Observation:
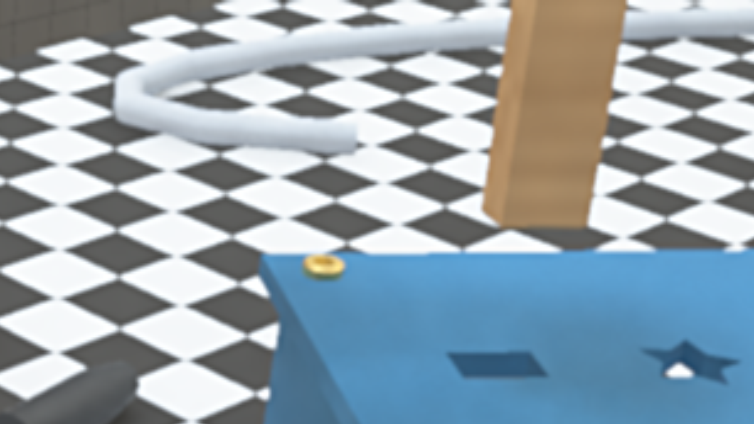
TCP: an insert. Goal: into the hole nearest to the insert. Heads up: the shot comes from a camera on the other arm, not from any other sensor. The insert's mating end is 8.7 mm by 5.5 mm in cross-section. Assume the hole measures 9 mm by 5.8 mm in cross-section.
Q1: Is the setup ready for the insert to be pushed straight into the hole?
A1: Not yet. Tilt the insert's rear end 3° right and 6° closer to the camera, pivoting on its lower end. Move the insert 0.5 mm left and 1.3 mm farther from the camera. Then guide it straight in.
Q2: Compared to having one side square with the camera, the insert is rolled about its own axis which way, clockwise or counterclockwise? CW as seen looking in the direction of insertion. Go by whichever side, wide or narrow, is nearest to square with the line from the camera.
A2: Counterclockwise
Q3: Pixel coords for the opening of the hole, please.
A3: (497,364)
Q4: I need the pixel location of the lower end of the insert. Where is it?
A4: (533,222)
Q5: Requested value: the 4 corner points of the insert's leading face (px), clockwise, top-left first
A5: (485,216), (561,215), (580,228), (503,230)
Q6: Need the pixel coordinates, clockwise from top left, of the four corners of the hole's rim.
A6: (445,352), (530,351), (550,377), (463,378)
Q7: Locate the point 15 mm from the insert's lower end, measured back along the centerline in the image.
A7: (559,62)
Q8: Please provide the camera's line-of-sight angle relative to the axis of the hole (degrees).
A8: 65°
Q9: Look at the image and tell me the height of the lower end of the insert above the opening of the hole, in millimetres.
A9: 15.7 mm
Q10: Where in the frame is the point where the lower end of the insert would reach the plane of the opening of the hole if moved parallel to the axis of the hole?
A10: (501,371)
